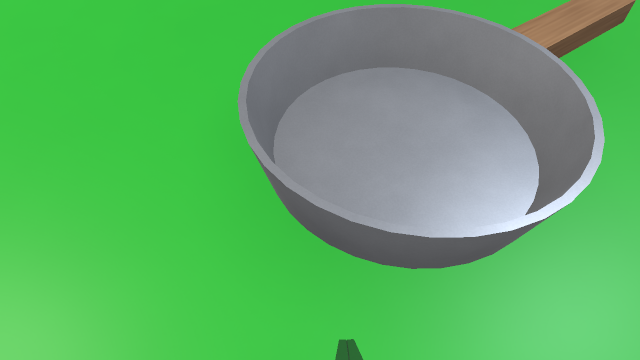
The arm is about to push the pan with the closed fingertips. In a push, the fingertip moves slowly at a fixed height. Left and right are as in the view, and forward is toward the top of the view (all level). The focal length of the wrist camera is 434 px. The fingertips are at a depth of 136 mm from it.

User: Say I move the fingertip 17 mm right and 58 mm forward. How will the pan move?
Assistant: It slides along with almost no turn.

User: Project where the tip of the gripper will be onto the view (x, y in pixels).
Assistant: [383, 210]

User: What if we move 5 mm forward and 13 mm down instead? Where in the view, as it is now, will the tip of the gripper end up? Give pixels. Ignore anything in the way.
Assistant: [343, 356]

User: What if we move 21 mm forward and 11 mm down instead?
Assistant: [342, 310]

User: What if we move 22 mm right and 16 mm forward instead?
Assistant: [408, 310]

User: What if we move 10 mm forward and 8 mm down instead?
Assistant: [343, 336]
